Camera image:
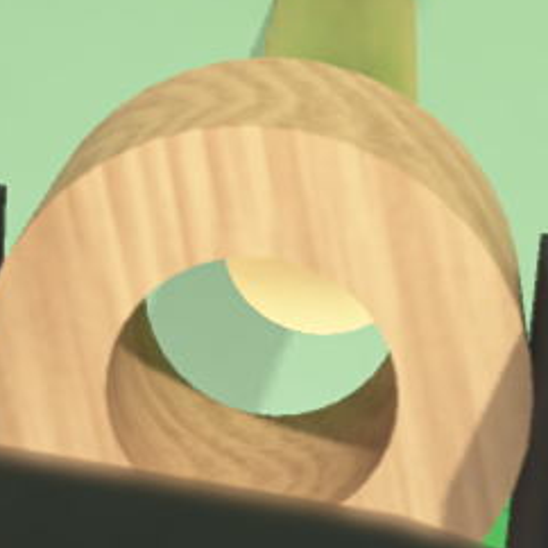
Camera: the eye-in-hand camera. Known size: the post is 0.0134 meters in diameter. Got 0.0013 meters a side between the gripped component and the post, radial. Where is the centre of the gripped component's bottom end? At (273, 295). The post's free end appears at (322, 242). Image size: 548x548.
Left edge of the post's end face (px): (223, 230)
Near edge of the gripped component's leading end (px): (302, 58)
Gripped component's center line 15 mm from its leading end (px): (252, 390)
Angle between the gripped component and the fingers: 0.0 degrees
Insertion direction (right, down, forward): [0.04, -0.33, 0.94]
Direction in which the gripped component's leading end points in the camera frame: [0.05, -0.28, 0.96]
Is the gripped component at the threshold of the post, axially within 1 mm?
No
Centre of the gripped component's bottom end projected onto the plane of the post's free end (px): (283, 229)
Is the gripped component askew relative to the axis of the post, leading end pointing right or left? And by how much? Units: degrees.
Right, 1.4 degrees
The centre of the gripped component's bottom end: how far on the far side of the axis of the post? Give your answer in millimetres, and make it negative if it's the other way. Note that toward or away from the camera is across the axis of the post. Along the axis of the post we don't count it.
-0.6
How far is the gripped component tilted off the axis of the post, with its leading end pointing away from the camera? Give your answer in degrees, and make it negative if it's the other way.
2.9
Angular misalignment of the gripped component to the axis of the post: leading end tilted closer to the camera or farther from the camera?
Farther
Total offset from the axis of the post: 2.7 mm
